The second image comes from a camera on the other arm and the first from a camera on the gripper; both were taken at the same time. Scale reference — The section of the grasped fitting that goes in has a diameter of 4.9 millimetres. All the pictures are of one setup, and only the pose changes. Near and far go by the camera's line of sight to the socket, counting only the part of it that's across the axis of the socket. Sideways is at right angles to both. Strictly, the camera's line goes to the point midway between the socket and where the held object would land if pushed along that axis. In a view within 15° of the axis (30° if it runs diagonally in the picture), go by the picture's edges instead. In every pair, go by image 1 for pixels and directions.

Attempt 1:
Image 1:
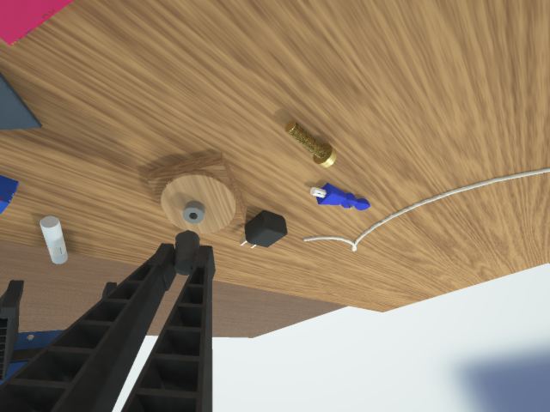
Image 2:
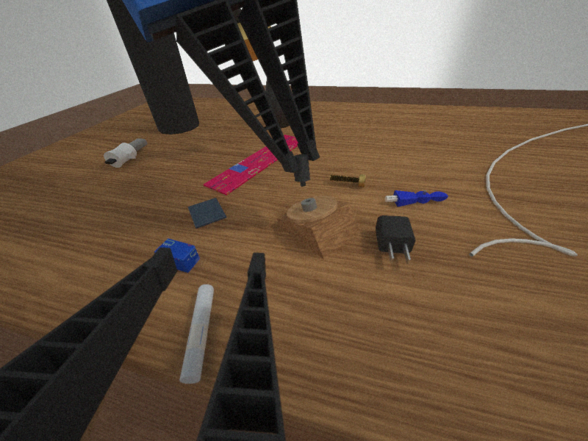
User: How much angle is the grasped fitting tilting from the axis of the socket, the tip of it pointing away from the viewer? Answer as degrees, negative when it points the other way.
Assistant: -0.5
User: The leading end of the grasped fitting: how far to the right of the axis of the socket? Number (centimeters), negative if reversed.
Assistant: -0.04
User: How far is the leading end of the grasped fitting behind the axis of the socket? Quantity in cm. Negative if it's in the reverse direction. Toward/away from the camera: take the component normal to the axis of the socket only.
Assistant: 0.10
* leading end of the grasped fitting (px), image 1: [188, 232]
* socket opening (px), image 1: [193, 216]

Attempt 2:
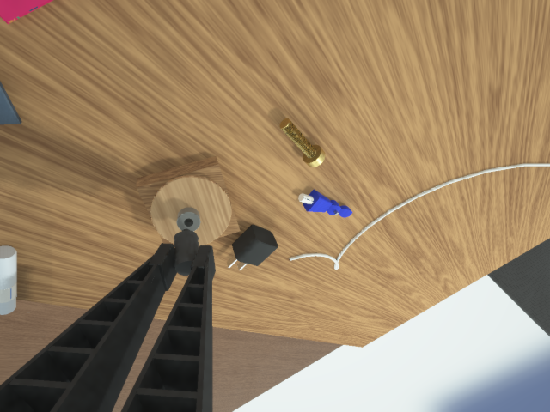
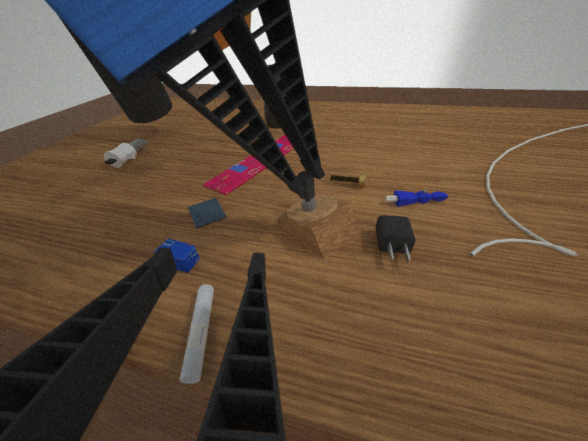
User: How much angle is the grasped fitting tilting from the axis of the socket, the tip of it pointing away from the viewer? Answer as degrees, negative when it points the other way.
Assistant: -19.2
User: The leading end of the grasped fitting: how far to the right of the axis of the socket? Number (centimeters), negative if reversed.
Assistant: -0.14
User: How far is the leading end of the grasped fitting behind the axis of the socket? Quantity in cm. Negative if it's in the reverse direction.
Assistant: 0.47
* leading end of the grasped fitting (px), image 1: [186, 231]
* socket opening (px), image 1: [188, 222]

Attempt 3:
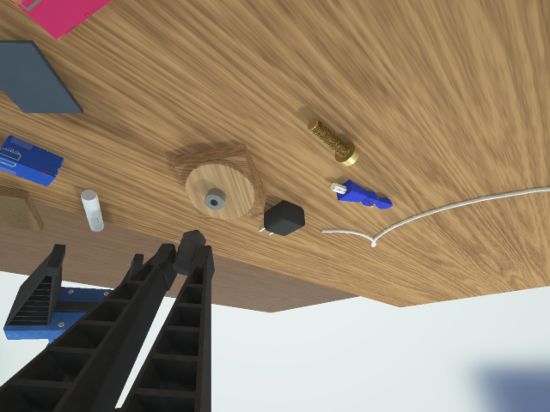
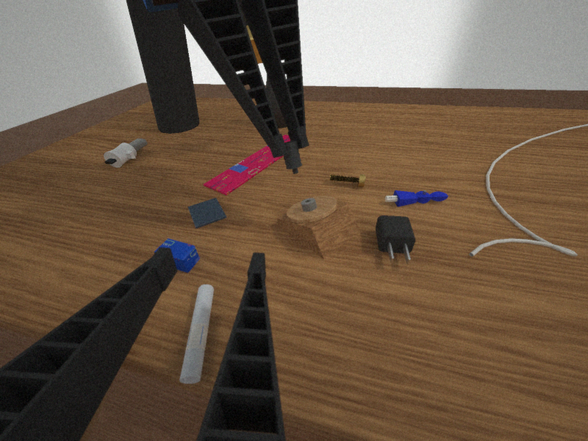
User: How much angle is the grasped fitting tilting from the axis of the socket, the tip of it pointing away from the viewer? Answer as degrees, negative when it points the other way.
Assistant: 1.4
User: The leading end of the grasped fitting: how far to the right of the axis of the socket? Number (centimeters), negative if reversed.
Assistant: -0.36
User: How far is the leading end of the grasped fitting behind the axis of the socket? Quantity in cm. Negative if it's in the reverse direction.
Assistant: 0.17
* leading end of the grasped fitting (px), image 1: [196, 232]
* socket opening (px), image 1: [214, 202]
